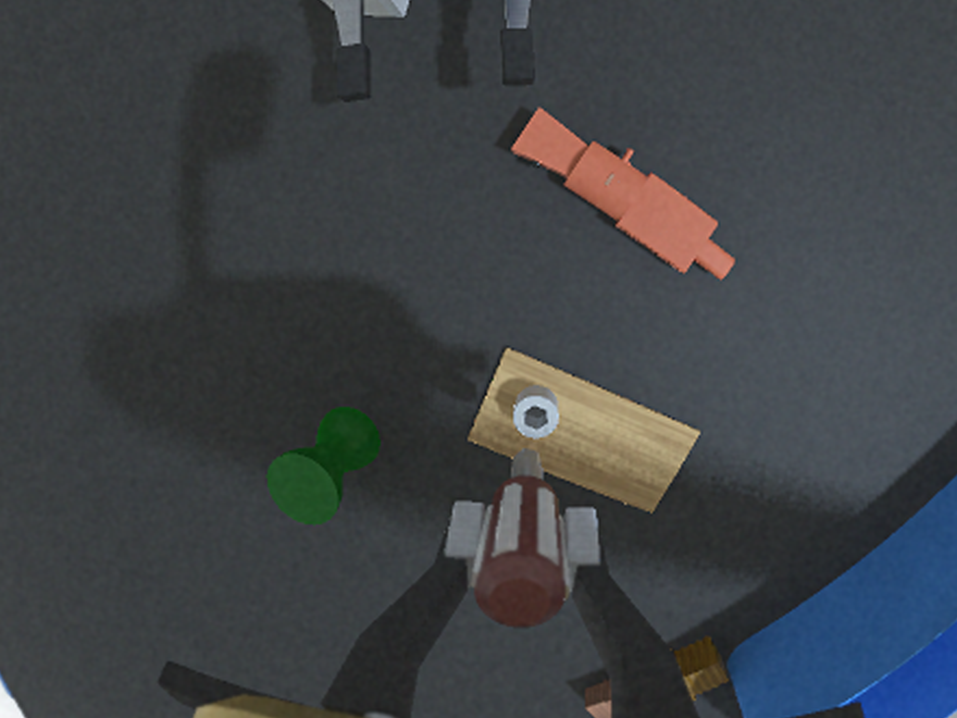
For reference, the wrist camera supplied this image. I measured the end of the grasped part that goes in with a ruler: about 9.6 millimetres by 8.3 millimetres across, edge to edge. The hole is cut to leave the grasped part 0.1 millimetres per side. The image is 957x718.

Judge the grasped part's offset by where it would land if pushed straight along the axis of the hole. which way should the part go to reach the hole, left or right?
right
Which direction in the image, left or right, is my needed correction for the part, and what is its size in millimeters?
Right, 1.4 mm
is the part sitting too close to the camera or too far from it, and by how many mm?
too far from the camera, 5.1 mm
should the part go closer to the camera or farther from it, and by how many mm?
closer to the camera, 5.1 mm
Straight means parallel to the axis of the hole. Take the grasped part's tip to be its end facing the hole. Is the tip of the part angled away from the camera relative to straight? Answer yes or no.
yes
